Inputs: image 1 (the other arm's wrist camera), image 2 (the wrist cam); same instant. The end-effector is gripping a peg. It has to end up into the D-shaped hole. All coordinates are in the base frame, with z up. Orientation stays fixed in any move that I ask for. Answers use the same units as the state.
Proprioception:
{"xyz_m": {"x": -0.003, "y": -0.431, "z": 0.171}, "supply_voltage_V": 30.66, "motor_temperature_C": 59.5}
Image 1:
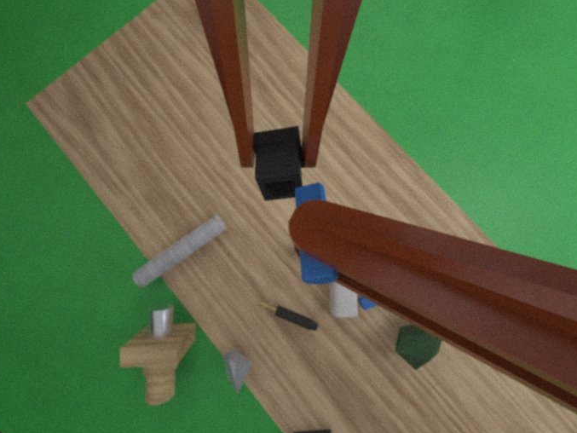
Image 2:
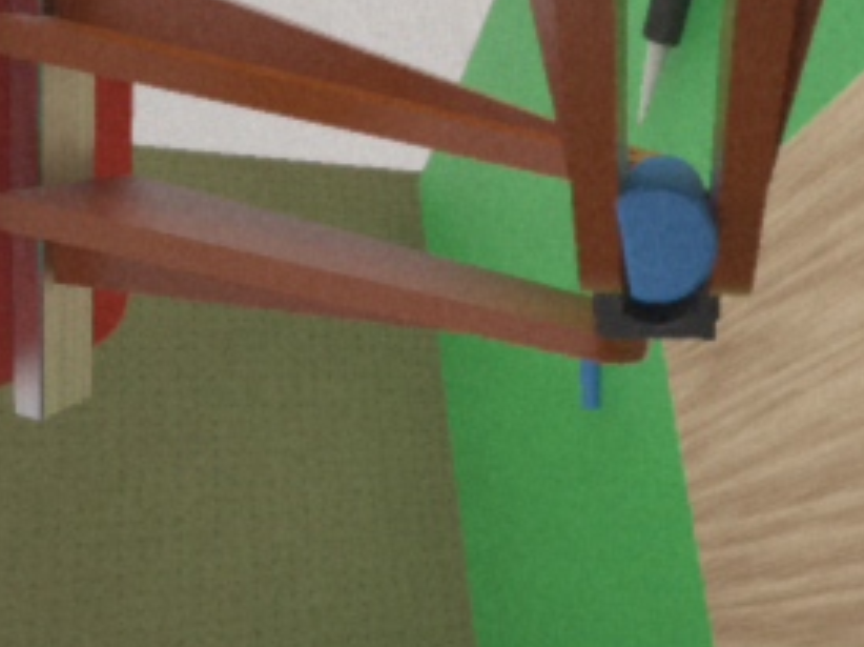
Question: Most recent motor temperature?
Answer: 59.5 C
